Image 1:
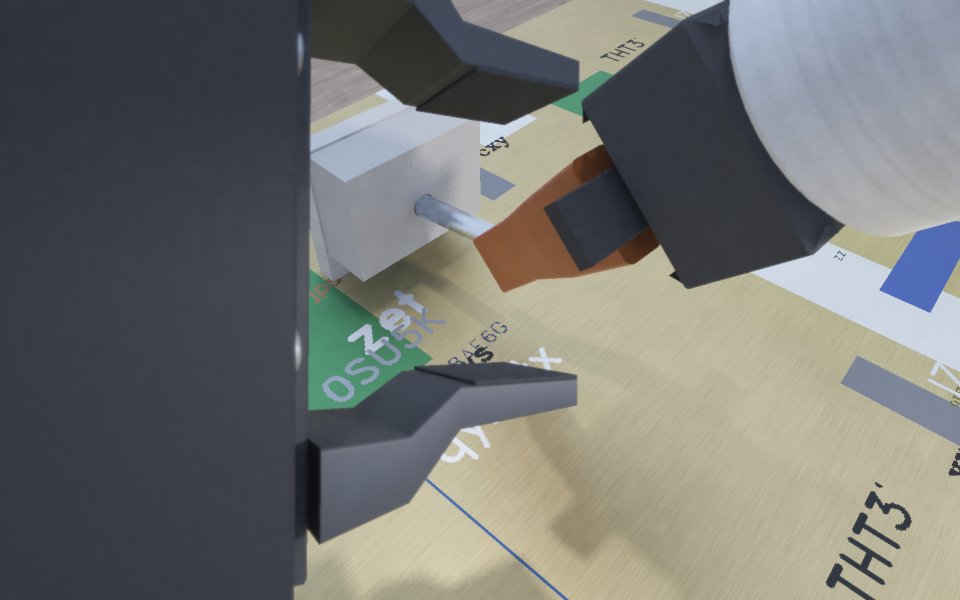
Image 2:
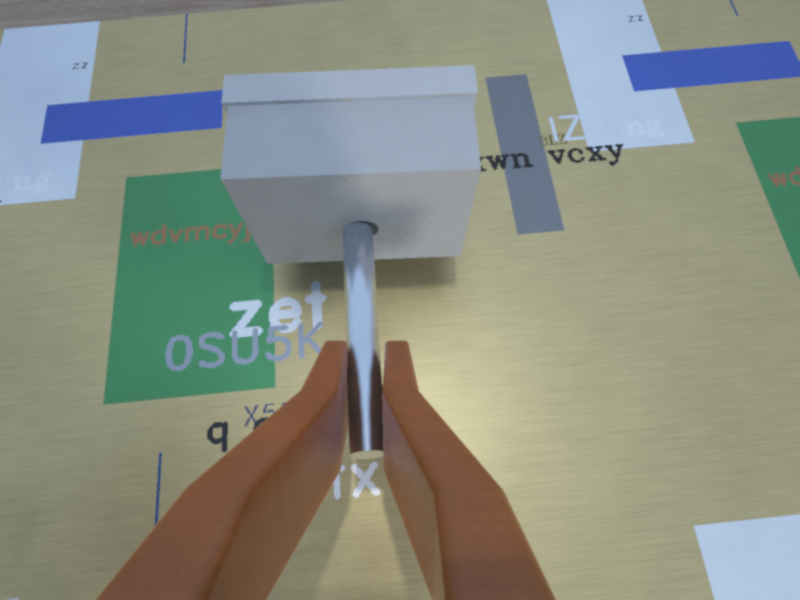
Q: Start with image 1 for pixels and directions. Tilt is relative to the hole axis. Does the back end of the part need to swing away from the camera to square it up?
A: Yes

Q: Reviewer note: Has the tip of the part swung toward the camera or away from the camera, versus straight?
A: The tip has swung 4° away from the camera.

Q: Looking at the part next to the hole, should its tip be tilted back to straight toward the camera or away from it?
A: Its tip should be tilted back toward the camera.

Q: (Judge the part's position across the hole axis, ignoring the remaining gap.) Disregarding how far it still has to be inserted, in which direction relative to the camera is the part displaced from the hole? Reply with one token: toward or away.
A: toward

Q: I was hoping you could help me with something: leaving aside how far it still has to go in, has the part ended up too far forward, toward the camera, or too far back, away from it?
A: forward

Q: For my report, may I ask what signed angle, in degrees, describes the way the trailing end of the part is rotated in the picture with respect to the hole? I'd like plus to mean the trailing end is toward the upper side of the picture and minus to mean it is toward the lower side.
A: +6°

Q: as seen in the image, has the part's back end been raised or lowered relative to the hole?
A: it's been raised.

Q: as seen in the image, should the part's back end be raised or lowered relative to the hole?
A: it should be lowered.
